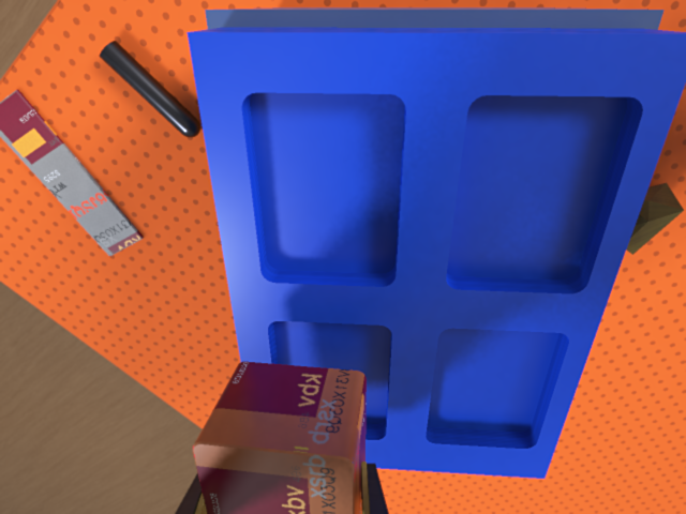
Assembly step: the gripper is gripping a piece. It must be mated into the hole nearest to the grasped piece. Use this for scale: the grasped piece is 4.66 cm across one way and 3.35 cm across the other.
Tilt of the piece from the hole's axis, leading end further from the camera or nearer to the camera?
Further
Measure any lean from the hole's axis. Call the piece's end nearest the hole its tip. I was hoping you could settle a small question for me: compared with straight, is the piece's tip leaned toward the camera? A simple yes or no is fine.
No
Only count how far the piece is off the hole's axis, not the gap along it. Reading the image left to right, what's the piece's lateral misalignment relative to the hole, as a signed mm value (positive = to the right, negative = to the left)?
-5 mm
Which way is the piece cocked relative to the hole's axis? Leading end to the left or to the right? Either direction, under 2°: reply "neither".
Right
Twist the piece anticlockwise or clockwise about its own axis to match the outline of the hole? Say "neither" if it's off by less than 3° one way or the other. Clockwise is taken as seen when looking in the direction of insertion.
neither
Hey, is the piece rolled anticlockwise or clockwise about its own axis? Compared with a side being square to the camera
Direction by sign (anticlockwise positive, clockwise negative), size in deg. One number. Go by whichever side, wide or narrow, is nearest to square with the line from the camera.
14
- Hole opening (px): x=331, y=385
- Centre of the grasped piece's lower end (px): x=304, y=432
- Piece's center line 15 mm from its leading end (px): x=291, y=481
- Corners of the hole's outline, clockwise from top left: x=266, y=320, x=392, y=325, x=385, y=440, x=279, y=434
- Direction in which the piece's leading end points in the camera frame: [0.13, -0.41, 0.90]
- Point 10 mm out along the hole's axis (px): x=327, y=411
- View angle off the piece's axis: 49°
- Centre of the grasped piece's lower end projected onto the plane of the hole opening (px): x=313, y=384
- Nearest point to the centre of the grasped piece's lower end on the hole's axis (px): x=324, y=434
